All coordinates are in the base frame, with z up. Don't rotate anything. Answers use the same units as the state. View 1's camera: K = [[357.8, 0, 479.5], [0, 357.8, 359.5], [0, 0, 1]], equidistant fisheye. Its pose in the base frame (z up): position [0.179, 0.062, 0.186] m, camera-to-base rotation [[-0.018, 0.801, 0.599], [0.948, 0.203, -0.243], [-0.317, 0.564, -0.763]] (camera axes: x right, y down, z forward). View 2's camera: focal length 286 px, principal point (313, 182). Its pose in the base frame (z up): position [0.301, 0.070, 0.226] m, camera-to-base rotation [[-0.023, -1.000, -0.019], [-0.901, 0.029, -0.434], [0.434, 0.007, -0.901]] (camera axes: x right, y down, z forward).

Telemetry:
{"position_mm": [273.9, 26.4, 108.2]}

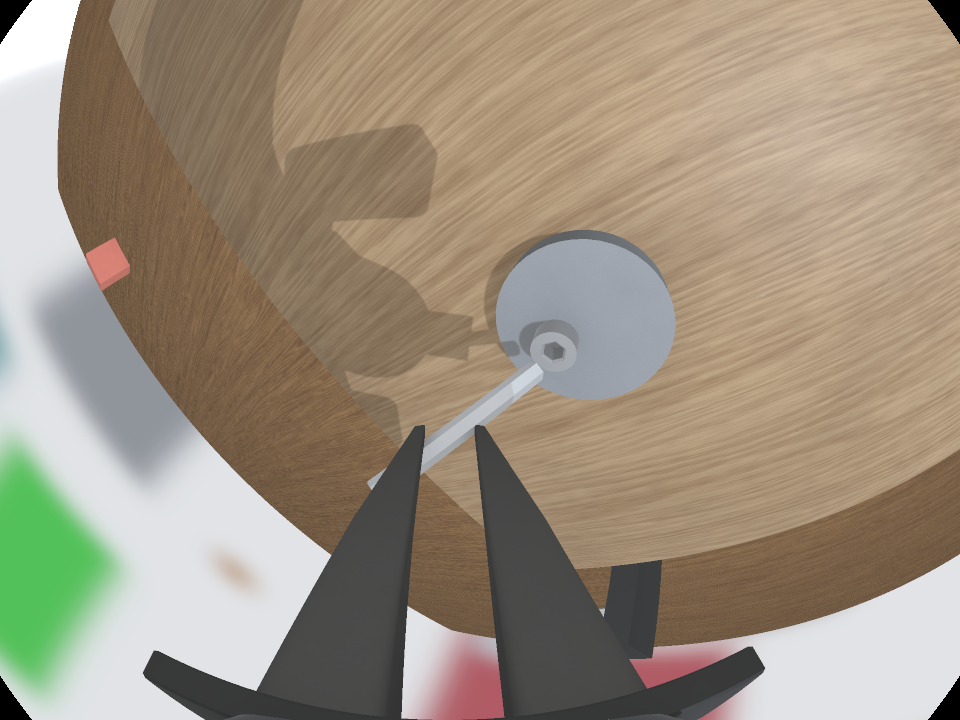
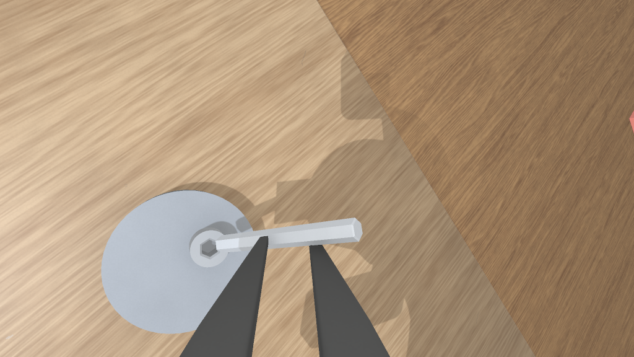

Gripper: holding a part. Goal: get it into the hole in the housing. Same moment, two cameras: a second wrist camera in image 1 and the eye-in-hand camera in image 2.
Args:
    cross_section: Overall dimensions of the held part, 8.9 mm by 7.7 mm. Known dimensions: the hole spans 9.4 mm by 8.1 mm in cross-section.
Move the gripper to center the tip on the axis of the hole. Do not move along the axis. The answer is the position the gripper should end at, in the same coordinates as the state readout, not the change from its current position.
[270.2, 31.2, 108.2]
